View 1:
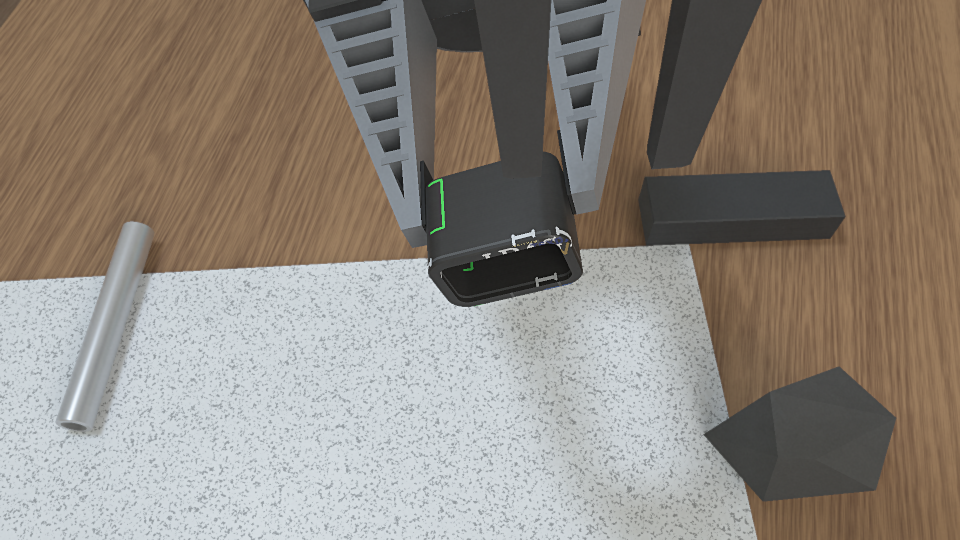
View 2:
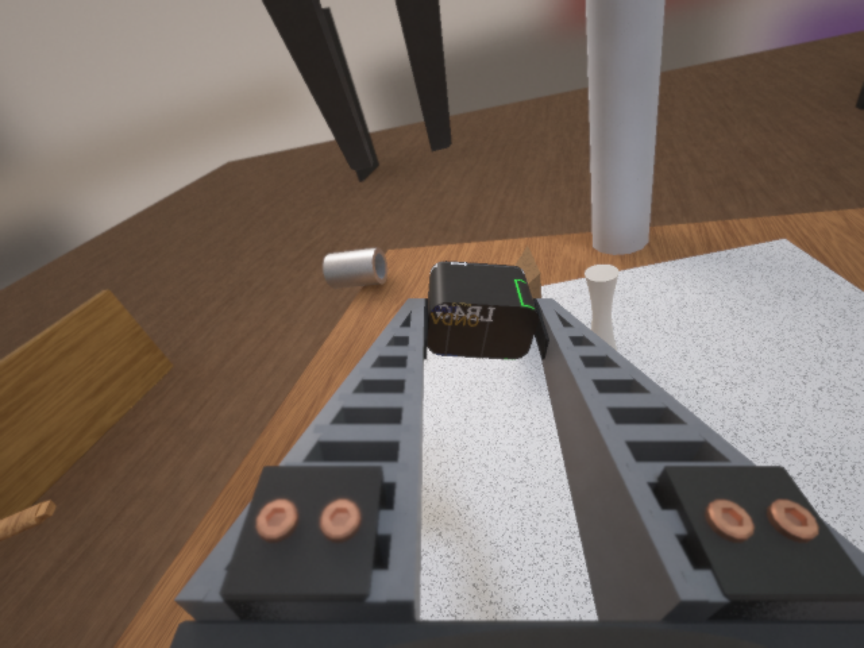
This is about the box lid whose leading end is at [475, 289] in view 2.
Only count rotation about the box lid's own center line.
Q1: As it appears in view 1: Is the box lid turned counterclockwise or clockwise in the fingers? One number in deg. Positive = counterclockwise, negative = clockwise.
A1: 4
